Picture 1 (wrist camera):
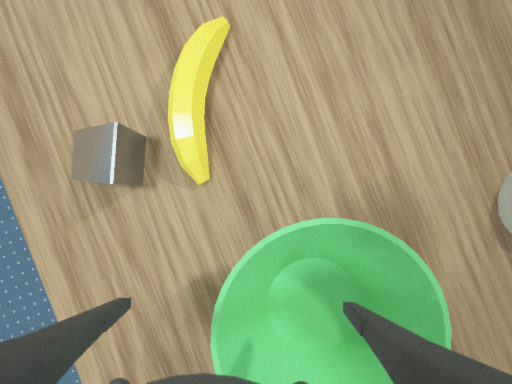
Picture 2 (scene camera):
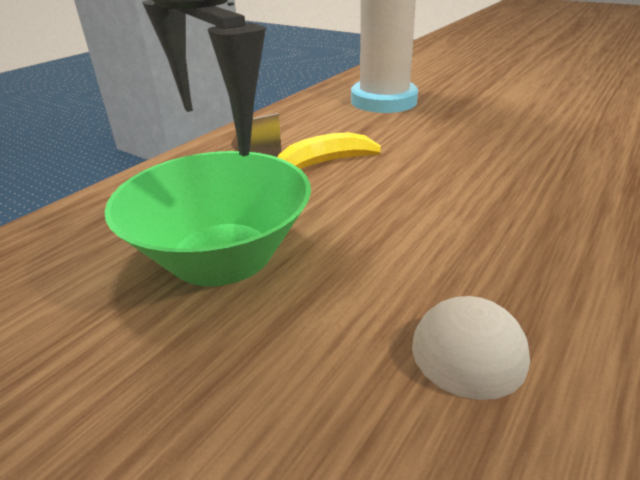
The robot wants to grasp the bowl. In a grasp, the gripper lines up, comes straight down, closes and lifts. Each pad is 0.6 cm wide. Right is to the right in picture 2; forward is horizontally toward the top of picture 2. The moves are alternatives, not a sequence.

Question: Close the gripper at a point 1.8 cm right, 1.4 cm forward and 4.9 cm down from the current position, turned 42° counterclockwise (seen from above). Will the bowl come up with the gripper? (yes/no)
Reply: no

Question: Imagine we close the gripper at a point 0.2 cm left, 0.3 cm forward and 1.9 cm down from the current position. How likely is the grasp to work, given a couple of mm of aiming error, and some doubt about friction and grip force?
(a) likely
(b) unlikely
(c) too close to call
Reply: b

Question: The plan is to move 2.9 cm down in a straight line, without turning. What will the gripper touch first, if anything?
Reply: Nothing

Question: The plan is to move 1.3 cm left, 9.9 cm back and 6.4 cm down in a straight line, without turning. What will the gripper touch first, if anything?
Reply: The bowl

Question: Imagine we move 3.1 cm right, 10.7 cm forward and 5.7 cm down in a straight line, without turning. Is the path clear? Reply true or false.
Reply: false
